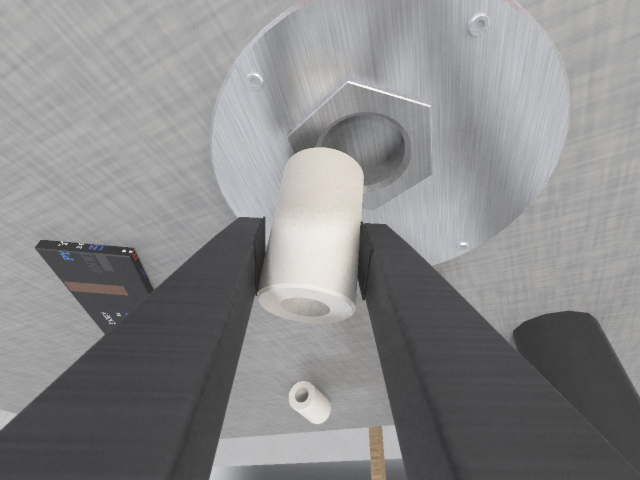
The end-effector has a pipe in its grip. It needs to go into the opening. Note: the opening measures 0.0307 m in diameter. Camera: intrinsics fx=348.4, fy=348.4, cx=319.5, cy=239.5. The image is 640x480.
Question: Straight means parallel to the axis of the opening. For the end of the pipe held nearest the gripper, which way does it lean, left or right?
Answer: left

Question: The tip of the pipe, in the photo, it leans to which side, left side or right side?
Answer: right

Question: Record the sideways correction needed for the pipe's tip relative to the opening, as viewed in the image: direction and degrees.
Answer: Left, 5.2°

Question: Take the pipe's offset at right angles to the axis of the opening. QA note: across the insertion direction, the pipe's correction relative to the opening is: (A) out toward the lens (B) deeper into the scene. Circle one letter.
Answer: A

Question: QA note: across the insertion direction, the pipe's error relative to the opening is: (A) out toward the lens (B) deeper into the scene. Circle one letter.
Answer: B

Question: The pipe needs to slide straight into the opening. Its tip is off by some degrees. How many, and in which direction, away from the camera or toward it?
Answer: 8.9 degrees, toward the camera.

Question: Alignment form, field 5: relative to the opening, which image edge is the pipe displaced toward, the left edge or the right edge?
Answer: Left edge
